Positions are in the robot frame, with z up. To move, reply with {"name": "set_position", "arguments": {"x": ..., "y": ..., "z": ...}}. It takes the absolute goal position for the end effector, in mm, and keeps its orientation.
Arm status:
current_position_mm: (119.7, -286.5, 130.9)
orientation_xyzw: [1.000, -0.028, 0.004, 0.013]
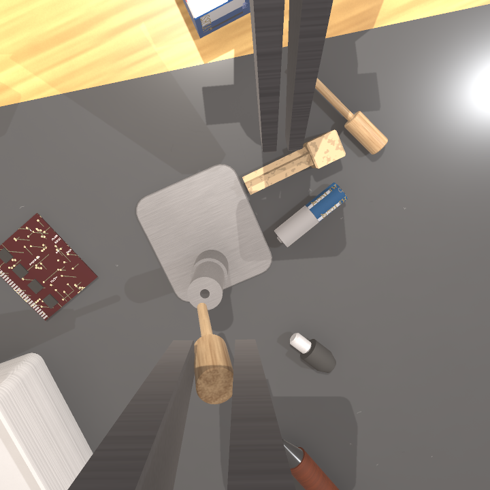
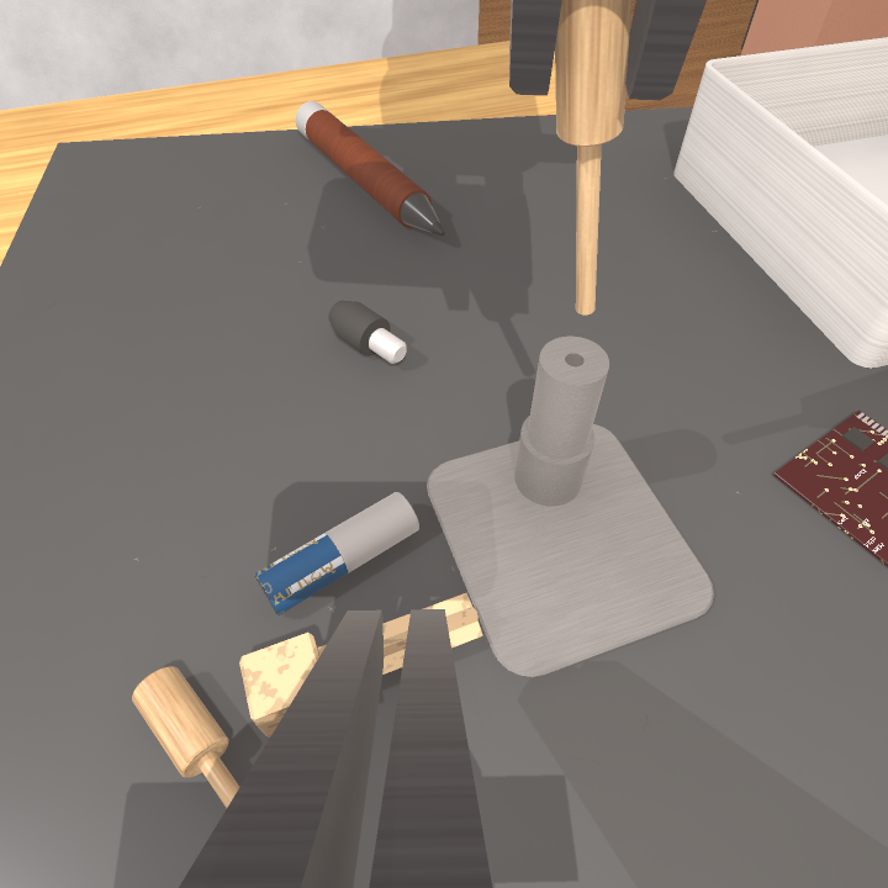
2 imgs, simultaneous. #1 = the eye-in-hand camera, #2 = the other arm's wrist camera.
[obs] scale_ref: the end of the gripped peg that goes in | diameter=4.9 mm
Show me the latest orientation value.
[1.000, -0.028, 0.004, 0.013]
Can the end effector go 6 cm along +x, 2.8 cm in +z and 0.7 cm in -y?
{"name": "set_position", "arguments": {"x": 179.7, "y": -293.5, "z": 158.9}}
